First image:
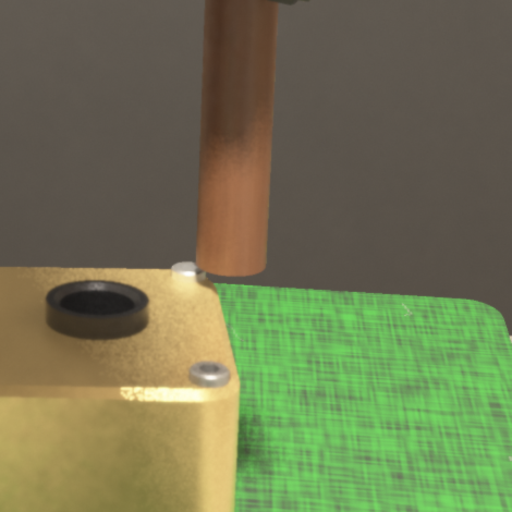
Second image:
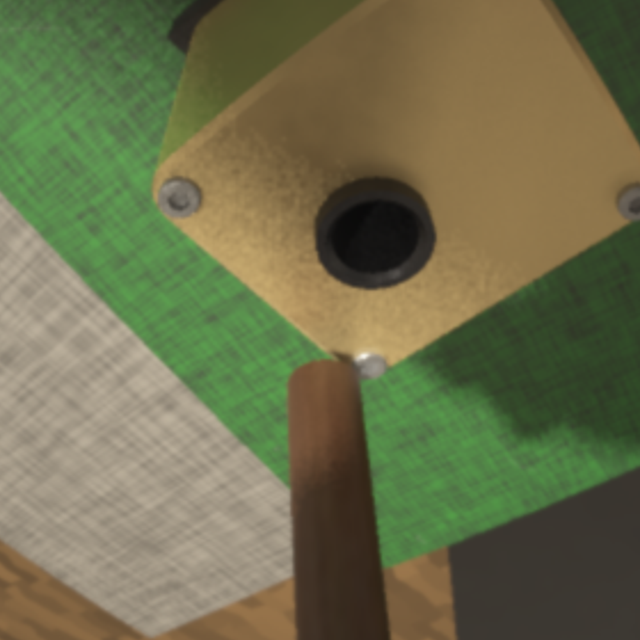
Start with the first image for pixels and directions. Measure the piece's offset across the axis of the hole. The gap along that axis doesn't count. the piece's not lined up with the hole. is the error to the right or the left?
to the right

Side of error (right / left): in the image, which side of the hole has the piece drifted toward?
Right

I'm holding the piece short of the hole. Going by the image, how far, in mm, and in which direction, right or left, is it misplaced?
25.4 mm, right

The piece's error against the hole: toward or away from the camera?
Away

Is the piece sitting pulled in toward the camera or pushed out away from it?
Pushed out away from the camera, 21.1 mm.
